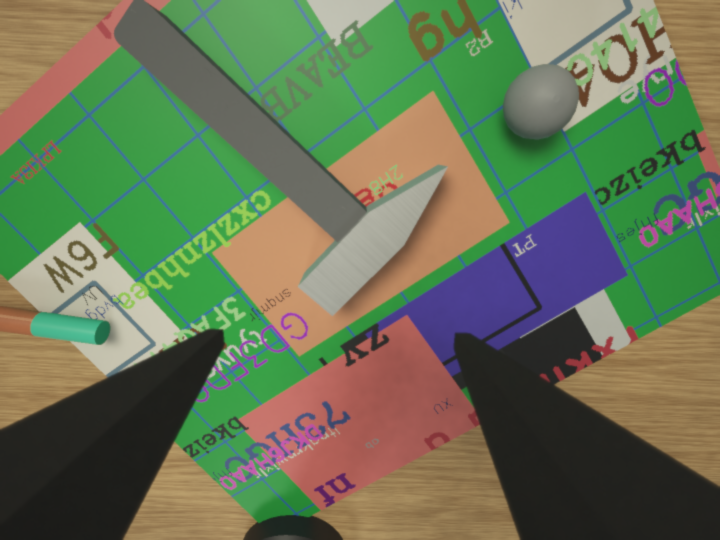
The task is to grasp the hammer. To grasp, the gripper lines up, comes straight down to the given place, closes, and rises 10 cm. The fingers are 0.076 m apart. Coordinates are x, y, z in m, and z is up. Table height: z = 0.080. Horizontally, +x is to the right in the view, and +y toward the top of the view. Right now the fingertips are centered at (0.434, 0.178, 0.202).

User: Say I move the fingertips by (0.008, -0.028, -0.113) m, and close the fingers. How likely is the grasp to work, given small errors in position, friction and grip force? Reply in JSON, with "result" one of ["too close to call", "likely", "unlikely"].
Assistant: {"result": "unlikely"}

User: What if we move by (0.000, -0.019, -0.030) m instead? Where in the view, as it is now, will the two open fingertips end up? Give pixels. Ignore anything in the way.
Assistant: (253, 343) and (433, 346)

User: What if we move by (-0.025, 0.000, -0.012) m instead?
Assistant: (165, 321) and (377, 324)

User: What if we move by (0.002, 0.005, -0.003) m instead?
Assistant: (231, 318) and (458, 322)

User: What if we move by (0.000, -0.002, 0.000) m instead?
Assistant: (224, 341) and (453, 345)

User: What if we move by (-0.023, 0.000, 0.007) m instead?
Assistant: (142, 346) and (385, 350)

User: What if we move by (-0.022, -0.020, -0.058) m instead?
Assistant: (224, 317) and (378, 320)

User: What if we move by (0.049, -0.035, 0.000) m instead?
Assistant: (372, 425) and (583, 428)

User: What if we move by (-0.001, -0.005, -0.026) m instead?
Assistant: (246, 317) and (436, 320)
